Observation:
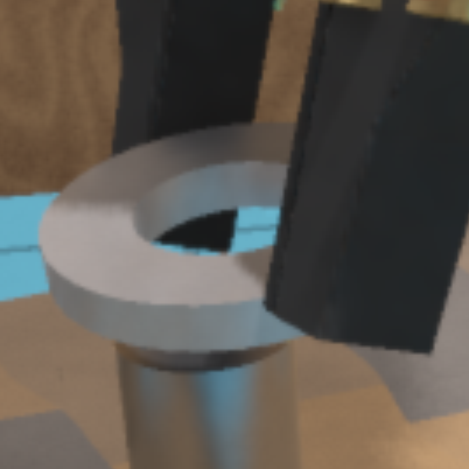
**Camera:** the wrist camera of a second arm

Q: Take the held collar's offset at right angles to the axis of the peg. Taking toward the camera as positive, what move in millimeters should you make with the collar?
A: -2 mm
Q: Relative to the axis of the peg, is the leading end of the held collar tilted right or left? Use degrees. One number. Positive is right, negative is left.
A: 4
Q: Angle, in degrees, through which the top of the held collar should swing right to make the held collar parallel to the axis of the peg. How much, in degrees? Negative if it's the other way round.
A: 4
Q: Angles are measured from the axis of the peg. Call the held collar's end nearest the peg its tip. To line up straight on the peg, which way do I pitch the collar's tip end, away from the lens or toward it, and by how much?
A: Toward the lens, 6°
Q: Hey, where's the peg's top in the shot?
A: (204, 333)
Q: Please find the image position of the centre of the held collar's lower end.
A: (236, 252)
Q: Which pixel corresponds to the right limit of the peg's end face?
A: (294, 326)
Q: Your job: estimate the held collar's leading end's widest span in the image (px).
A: 379 px
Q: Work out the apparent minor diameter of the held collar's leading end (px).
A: 179 px
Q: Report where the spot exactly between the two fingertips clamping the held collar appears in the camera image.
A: (244, 279)
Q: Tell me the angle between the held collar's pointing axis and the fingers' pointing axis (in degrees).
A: 28°
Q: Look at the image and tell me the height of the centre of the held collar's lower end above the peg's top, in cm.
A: 0.8 cm
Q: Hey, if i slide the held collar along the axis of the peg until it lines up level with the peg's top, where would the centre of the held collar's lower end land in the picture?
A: (243, 337)
